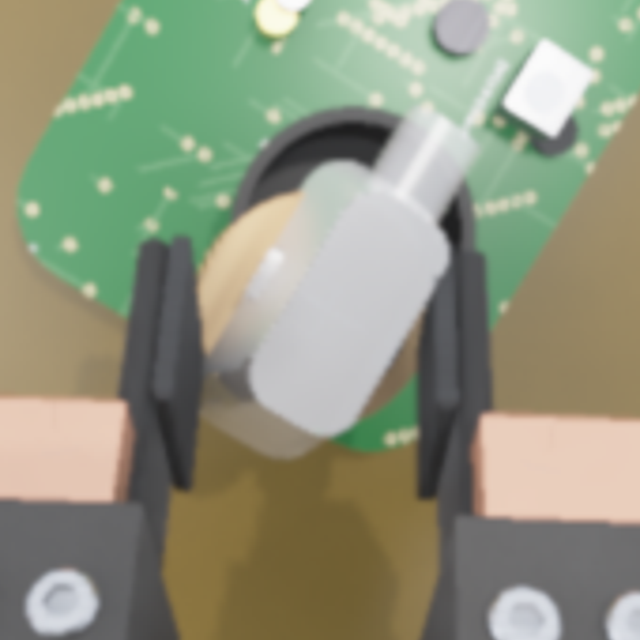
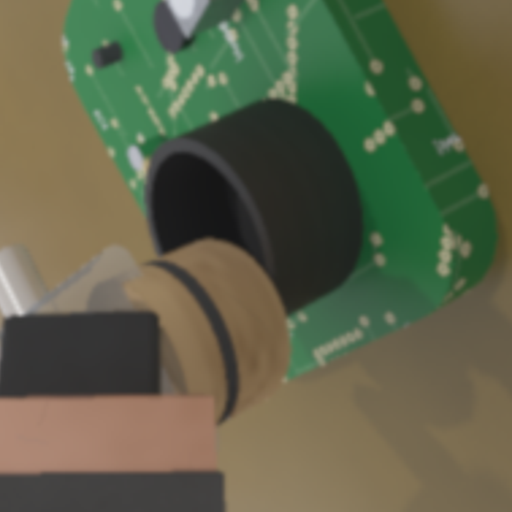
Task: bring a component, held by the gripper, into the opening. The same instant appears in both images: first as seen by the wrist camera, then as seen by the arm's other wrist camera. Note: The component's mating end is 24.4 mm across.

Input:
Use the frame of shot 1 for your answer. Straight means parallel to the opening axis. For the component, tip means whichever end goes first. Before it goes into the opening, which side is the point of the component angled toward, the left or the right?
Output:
It's angled toward the left.
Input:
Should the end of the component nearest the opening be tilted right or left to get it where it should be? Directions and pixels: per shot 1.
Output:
right
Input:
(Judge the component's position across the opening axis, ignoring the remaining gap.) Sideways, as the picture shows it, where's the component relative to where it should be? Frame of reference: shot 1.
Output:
Too far left
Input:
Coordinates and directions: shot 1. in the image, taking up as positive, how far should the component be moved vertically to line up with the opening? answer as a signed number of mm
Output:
+9 mm
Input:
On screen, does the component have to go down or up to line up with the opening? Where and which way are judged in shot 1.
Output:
Up
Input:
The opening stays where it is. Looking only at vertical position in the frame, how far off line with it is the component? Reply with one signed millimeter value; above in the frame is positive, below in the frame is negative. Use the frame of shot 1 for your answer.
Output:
-9 mm
